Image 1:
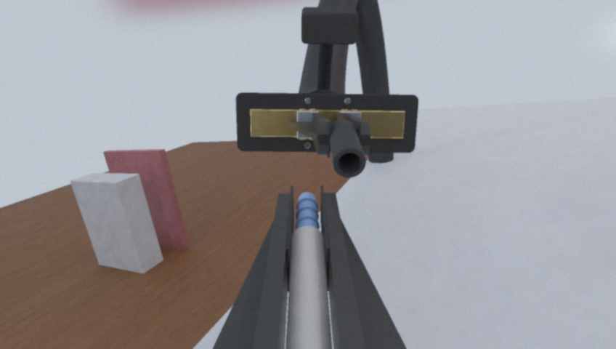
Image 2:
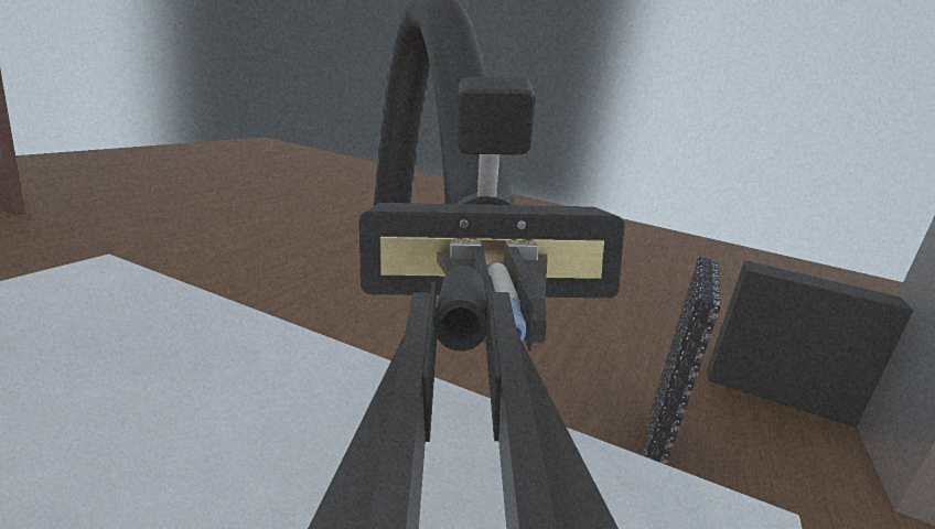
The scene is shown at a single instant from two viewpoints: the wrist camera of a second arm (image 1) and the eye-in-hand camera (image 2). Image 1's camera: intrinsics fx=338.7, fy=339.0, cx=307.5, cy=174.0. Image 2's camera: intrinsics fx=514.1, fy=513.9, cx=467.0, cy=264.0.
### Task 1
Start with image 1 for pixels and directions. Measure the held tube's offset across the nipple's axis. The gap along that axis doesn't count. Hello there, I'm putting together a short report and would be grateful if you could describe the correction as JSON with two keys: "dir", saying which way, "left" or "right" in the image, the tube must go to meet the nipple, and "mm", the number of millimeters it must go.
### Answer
{"dir": "left", "mm": 20.2}

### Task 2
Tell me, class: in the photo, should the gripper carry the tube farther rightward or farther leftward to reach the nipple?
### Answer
It should carry it farther leftward.

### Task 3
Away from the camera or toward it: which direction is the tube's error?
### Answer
Toward the camera.

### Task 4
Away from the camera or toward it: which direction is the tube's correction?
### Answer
Away from the camera.
